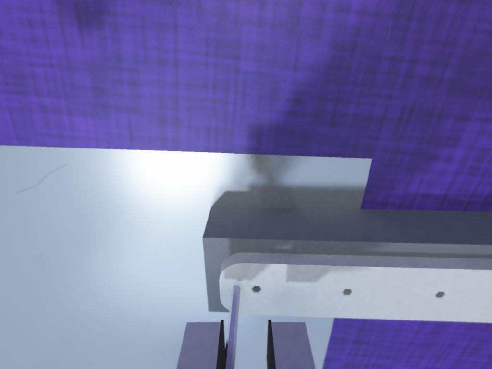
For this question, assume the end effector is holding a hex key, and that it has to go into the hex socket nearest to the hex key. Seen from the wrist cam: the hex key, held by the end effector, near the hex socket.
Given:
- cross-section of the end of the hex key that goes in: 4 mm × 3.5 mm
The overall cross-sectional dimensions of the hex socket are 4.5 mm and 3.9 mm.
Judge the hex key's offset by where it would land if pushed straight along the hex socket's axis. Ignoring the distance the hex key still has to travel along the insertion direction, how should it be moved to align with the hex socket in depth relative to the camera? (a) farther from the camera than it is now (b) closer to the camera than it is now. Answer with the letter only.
a

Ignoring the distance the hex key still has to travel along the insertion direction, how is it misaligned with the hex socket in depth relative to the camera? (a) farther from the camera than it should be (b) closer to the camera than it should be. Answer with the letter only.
b

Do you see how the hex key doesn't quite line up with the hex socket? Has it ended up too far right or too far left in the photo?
It's ended up too far left.

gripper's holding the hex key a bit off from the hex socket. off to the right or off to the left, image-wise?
to the left
